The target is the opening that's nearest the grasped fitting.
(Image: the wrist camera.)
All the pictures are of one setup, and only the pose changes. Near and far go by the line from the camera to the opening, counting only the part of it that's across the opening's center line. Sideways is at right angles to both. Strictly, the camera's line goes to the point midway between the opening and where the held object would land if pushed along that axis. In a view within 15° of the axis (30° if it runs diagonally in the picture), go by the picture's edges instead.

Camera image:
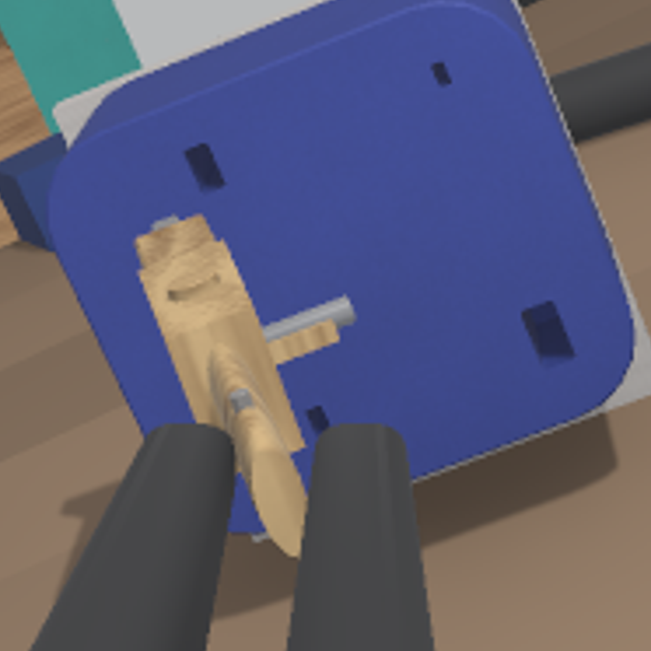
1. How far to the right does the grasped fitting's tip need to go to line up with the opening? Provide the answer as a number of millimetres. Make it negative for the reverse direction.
0
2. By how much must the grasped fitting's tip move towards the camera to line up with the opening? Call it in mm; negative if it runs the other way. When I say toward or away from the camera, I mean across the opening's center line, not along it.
1
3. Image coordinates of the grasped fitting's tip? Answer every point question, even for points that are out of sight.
[172, 242]
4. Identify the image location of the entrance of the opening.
[204, 168]
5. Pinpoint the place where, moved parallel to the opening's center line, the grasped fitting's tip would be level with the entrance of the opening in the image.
[198, 176]

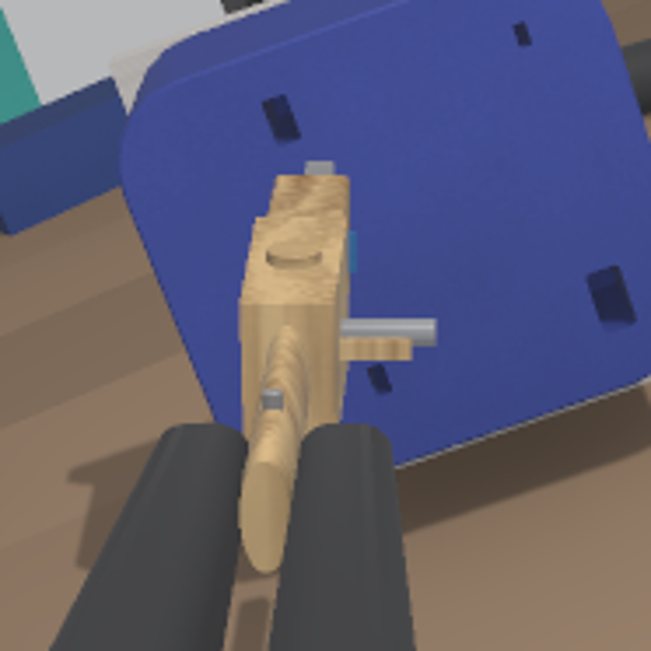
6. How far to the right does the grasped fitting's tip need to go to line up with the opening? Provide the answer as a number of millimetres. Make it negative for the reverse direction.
-4
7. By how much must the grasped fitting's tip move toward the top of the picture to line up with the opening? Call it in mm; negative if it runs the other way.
1
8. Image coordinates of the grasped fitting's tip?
[320, 185]
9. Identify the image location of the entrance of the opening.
[281, 120]
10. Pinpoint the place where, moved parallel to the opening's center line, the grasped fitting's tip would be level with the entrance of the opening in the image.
[318, 127]

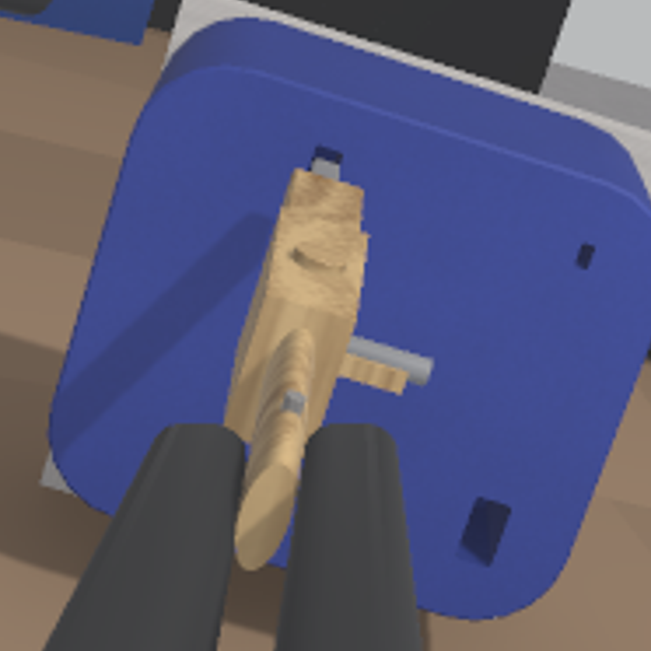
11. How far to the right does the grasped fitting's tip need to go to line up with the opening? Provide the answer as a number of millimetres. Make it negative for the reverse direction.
0
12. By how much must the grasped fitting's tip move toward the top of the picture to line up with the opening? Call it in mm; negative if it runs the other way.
0
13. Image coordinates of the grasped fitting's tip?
[320, 185]
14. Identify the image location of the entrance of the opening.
[322, 173]
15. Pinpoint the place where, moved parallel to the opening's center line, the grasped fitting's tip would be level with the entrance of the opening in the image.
[322, 173]

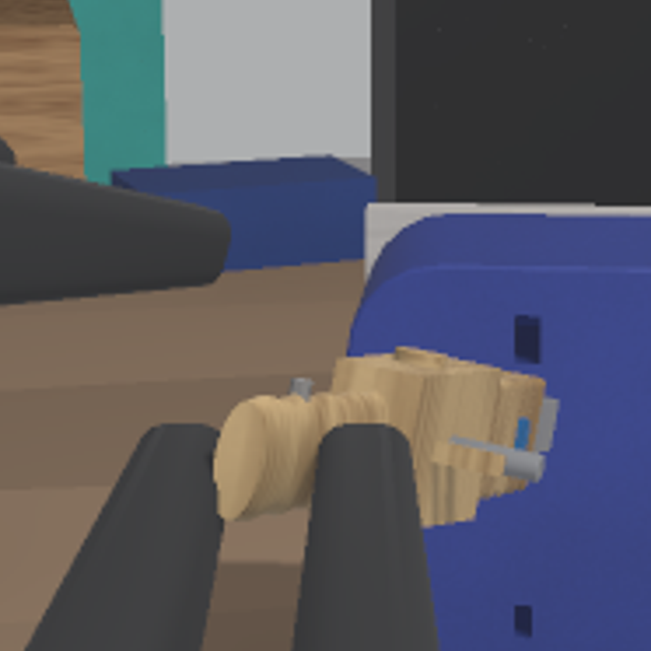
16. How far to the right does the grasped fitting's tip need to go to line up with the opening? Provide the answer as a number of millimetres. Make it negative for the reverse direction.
-2
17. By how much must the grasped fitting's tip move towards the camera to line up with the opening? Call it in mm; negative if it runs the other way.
3
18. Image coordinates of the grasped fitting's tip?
[542, 422]
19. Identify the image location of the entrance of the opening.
[527, 340]
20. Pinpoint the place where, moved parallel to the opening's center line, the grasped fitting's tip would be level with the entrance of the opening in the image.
[542, 370]

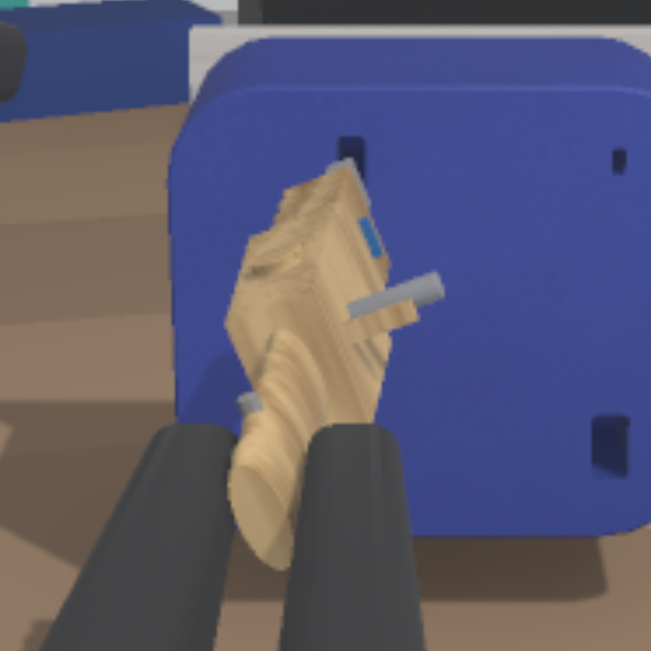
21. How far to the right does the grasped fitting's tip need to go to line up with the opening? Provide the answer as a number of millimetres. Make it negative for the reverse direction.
0
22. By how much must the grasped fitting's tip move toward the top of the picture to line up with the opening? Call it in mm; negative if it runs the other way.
-1
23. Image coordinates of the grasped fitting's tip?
[349, 184]
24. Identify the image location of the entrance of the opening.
[351, 162]
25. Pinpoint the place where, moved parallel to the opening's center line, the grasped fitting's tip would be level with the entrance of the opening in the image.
[353, 150]

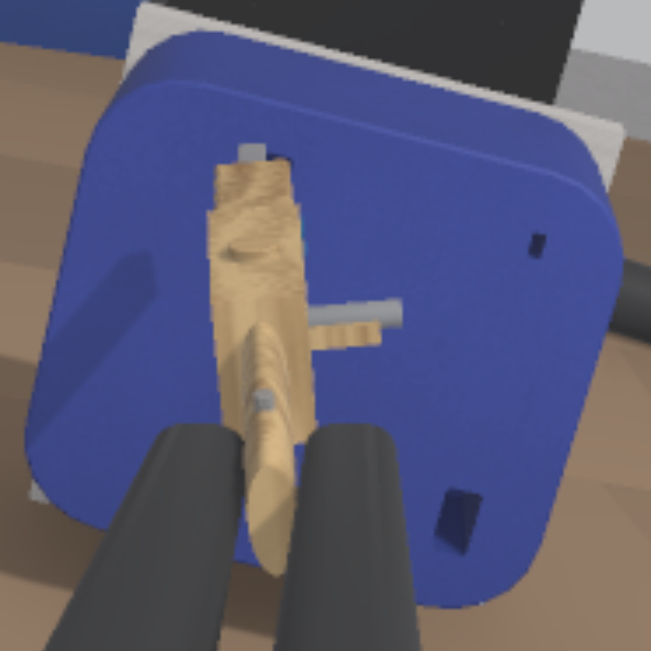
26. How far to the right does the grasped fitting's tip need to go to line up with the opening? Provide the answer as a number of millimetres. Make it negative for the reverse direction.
2
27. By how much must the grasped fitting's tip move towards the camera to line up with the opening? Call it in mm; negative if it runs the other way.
-3
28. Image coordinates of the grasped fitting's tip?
[253, 168]
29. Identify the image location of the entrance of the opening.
[274, 180]
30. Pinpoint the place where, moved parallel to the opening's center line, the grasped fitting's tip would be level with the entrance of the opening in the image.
[260, 145]

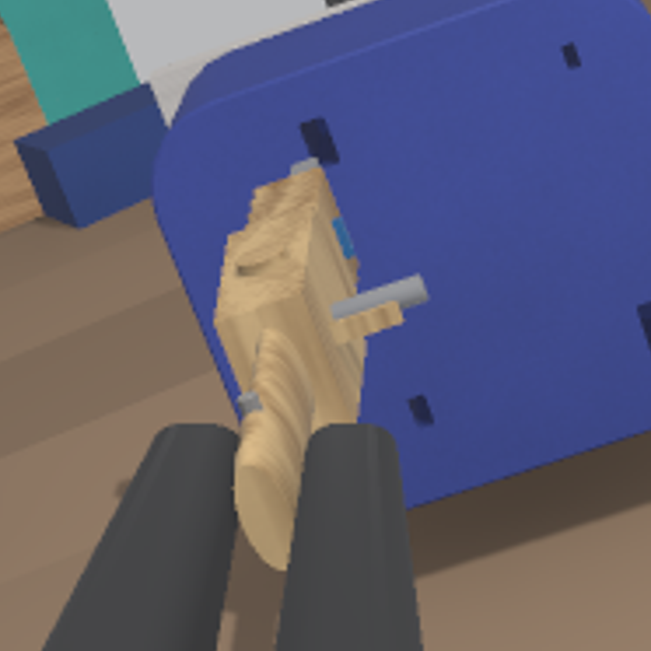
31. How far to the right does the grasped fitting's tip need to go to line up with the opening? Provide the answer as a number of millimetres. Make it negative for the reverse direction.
0
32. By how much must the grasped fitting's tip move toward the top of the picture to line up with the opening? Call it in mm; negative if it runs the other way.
0
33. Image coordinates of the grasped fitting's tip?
[313, 184]
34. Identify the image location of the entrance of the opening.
[319, 143]
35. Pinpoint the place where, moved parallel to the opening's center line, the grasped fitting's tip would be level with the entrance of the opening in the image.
[319, 143]

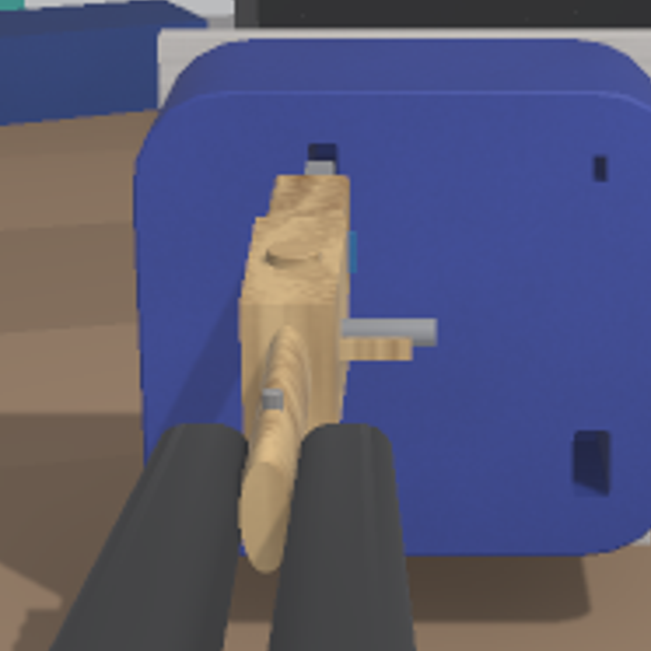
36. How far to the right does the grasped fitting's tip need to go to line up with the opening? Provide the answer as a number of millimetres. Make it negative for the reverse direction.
0
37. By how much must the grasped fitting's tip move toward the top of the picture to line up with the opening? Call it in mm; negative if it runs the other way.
0
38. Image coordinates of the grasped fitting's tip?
[320, 185]
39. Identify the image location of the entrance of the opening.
[323, 169]
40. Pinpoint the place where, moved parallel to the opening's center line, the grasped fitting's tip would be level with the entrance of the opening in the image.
[323, 169]
